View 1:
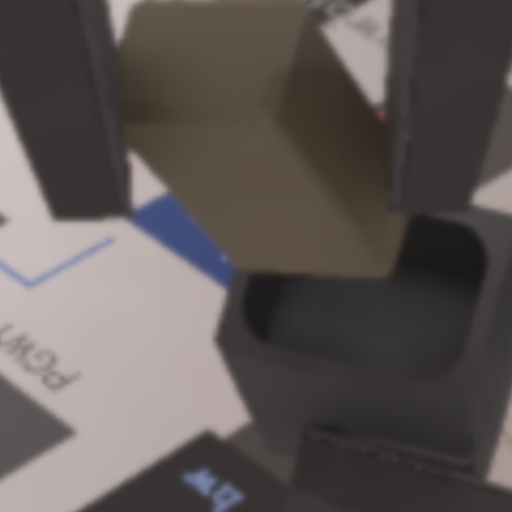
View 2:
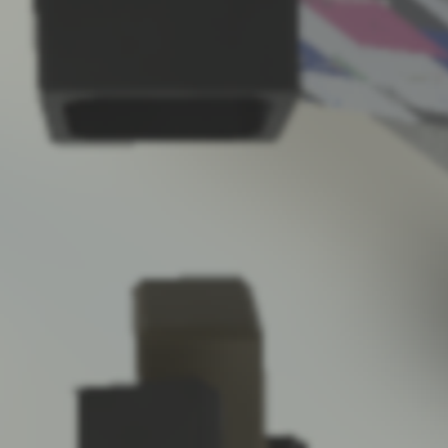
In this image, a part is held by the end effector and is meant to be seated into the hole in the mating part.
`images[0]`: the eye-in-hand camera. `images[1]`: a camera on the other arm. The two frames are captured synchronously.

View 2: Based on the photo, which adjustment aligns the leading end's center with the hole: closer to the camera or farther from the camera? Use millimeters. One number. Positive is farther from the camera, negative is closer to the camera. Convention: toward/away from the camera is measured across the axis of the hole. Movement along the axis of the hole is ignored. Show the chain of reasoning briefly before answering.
View 2: leading end at [195, 300], hole at [167, 120]
View 1: leading end at [328, 224], hole at [363, 284]
Let g be the gap along the axis, d the offset away from view 2's camera, and s the offset to the right in view 2
s ≈ 1.4 mm
In view 2 it looks 12.5 mm out along the axis: 0.99 g + 0.15 d = 12.5
In view 1 it looks -1.5 mm across the axis (right is positive): -0.88 d - 0.48 s = -1.5
Solving: g = 12.5 mm, d = 0.9 mm
Answer: -0.9
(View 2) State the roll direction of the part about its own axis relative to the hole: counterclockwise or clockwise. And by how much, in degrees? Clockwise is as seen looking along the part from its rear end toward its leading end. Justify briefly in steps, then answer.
Across its leading end, its midline runs from [143, 301] to [246, 299]
Matched to the hole, that would run from [143, 301] to [246, 298]
So it's rolled about 0°
Answer: 0°
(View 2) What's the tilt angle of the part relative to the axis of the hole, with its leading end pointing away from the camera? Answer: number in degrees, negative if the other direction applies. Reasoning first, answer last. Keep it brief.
If it were straight, the part would be seen about 86° from end-on
It's seen about 105° from end-on
Its rear end leans 105 - 86 = 19° farther from the camera, so its leading end points closer to the camera
Answer: -19
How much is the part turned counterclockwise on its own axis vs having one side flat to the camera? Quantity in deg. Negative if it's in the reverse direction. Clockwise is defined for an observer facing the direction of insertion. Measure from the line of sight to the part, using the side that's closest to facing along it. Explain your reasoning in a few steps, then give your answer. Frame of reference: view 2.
Across its leading end, its midline runs from [143, 301] to [246, 299]
Square to the camera, that would run from [143, 300] to [246, 299]
So it's rolled about 2° clockwise
Answer: -2
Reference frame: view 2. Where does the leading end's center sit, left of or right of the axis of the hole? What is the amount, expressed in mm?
1.4 mm right
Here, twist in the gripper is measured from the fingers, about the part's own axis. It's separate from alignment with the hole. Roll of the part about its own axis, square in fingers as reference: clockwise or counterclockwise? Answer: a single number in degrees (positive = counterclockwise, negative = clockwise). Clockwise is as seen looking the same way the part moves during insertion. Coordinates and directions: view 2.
-21
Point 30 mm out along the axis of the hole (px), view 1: [310, 80]
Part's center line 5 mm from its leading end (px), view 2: [197, 366]
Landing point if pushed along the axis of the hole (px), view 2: [187, 122]
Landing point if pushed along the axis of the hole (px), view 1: [349, 297]
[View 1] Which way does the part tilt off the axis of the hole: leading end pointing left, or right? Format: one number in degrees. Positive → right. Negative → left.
16
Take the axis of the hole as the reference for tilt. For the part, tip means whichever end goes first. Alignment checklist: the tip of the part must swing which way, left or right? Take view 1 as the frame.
left
